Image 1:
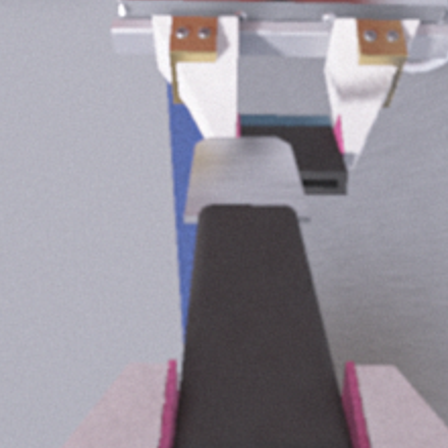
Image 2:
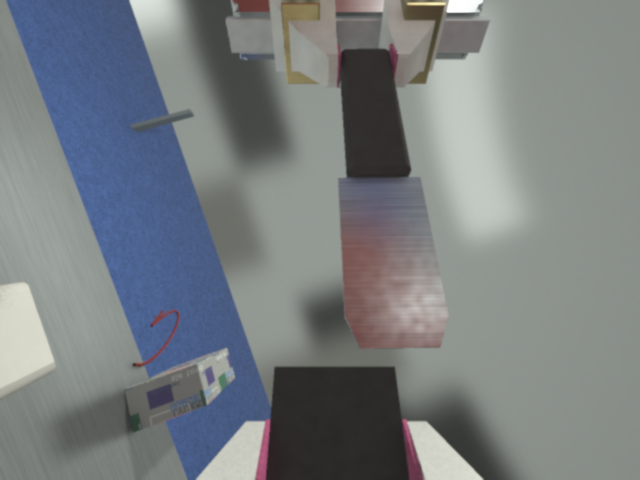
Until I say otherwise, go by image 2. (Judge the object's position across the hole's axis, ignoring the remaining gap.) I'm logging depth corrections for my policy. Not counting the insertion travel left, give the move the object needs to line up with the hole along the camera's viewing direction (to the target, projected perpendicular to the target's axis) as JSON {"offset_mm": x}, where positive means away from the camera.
{"offset_mm": 13.5}

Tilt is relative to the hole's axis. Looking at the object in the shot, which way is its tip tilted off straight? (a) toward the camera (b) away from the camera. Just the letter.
b

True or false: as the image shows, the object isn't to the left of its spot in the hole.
True

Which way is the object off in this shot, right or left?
It's off to the right.
